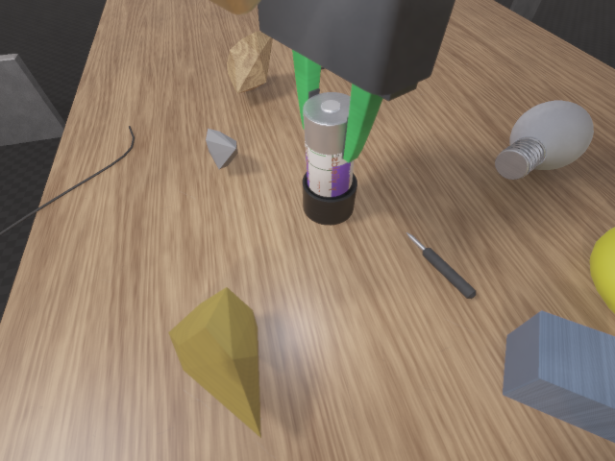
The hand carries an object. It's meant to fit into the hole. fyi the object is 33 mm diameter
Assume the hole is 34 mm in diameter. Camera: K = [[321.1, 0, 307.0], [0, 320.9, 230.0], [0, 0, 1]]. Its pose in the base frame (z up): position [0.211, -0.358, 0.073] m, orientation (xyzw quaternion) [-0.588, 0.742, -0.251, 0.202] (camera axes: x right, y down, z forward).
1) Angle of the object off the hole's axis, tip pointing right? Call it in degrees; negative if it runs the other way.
2.1
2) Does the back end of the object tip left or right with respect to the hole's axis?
left
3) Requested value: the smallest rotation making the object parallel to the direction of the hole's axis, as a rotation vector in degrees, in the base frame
[3, 1, 0]
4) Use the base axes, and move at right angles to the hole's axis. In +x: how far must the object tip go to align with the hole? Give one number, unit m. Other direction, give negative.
0.0001
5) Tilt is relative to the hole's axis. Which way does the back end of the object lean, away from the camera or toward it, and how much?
Toward the camera, 2.2 degrees.
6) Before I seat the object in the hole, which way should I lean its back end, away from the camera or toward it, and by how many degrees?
Away from the camera, by 2.2 degrees.
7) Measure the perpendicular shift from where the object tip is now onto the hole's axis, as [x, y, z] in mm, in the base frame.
[0.1, -0.2, 0.0]
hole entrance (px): (329, 181)
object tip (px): (329, 180)
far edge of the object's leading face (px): (330, 165)
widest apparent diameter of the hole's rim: 45 px
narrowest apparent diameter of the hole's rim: 31 px
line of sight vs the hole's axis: 46.4°
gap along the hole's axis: 0.0009 m
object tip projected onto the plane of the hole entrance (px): (329, 181)
